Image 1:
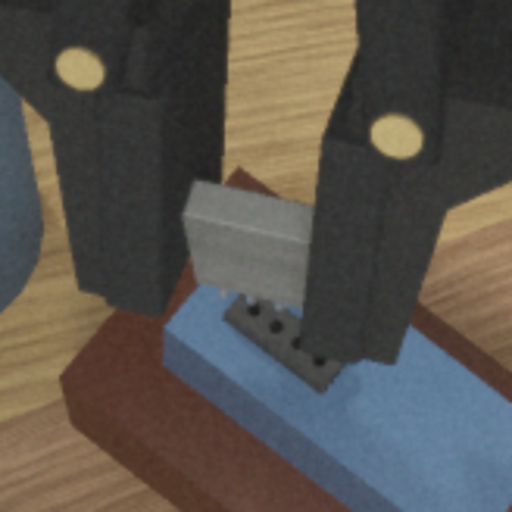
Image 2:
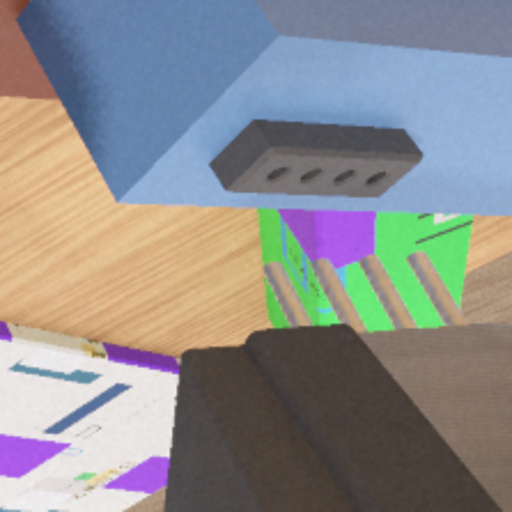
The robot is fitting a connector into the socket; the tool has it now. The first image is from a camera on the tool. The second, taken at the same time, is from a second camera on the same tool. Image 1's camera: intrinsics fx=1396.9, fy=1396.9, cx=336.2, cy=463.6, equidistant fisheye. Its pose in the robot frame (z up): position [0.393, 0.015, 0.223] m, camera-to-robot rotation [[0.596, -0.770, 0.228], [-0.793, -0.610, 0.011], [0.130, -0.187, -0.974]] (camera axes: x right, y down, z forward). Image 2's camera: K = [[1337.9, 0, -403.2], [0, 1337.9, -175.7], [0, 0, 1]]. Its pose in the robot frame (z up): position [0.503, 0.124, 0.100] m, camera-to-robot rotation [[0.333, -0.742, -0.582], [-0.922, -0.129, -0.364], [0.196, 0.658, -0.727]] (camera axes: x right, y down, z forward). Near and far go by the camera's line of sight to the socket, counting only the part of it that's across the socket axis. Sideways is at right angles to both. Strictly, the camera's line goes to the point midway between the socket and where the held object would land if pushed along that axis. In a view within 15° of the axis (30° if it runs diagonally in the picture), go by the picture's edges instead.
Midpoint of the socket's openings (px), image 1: (287, 334)
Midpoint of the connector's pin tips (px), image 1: (265, 302)
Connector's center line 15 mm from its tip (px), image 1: (260, 250)
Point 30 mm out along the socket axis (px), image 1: (314, 256)
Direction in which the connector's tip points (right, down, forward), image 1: [-0.01, 0.28, 0.96]
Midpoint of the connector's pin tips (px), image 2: (344, 261)
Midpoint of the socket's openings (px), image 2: (329, 177)
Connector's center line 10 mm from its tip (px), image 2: (416, 394)
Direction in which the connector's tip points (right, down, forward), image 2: [-0.05, -0.63, 0.77]
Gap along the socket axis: 7.0 mm
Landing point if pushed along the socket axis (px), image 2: (288, 179)
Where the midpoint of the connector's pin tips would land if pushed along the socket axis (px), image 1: (261, 319)
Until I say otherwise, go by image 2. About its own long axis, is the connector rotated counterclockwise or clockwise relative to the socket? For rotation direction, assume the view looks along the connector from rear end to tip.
Counterclockwise
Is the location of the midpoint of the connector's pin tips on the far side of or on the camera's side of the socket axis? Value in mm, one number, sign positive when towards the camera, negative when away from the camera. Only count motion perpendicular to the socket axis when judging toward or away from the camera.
2.9
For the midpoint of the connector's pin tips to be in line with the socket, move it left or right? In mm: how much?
2.5 mm right
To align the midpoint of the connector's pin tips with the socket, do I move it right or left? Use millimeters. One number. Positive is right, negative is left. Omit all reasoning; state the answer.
2.5
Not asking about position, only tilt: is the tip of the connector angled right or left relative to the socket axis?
Right
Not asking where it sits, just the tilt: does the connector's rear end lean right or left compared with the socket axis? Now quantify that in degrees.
5° left
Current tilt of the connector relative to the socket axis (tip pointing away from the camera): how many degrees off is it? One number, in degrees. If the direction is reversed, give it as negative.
7
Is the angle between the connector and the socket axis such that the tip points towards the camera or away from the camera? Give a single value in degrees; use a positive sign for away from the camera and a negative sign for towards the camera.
7
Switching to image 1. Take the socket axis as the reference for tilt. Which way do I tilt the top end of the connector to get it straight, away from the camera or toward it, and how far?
Toward the camera, 3 degrees
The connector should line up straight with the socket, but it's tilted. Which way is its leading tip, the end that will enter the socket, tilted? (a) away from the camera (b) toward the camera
b
